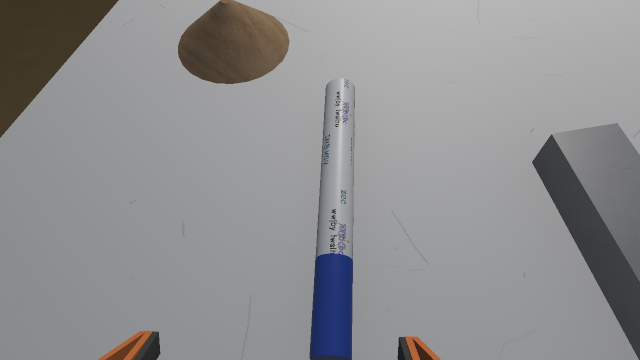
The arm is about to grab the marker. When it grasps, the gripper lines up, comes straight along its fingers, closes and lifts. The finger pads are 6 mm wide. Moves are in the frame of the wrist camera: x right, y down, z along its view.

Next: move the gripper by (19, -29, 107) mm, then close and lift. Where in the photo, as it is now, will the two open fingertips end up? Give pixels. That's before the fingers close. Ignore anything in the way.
(280, 198) and (398, 200)

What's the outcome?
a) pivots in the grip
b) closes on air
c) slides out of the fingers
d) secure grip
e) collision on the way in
d

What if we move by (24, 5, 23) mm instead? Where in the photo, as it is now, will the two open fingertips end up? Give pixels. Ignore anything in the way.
(275, 332) and (471, 336)

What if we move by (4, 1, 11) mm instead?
(192, 329) and (407, 333)

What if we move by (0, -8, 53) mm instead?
(213, 263) and (371, 266)

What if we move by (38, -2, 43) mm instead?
(321, 289) and (490, 292)

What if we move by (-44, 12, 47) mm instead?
(79, 326) and (243, 330)
